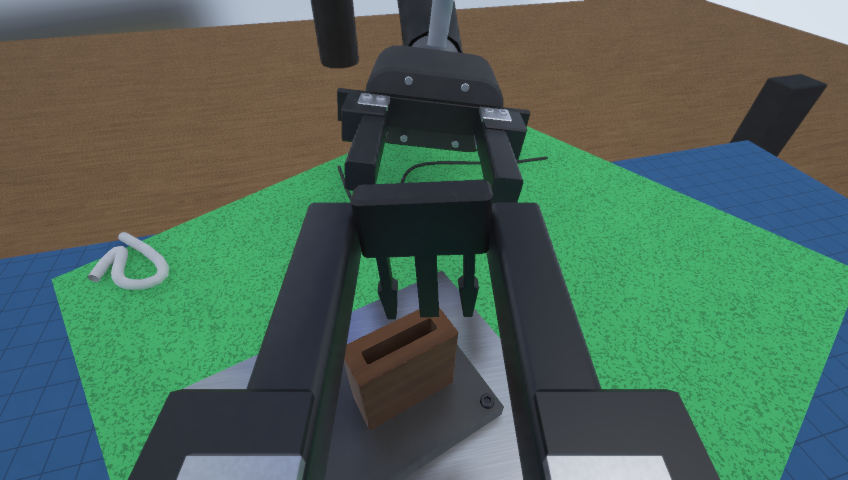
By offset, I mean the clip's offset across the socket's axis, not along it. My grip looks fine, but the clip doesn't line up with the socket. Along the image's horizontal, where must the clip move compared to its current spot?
To the left of it.

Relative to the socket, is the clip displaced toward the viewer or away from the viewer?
Toward the viewer

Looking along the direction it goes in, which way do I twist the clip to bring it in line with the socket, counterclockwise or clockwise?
Twist it 31° counterclockwise.

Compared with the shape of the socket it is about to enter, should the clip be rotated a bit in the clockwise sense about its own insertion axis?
No

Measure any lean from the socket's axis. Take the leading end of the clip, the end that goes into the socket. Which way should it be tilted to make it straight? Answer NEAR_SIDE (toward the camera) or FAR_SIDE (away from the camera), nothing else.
FAR_SIDE

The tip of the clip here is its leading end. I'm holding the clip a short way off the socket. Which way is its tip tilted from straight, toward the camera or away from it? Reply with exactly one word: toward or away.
toward

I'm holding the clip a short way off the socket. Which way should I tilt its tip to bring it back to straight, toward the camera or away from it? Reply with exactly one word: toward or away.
away

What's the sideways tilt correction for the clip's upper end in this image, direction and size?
Right, 3°

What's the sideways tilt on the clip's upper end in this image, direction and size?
Left, 3°
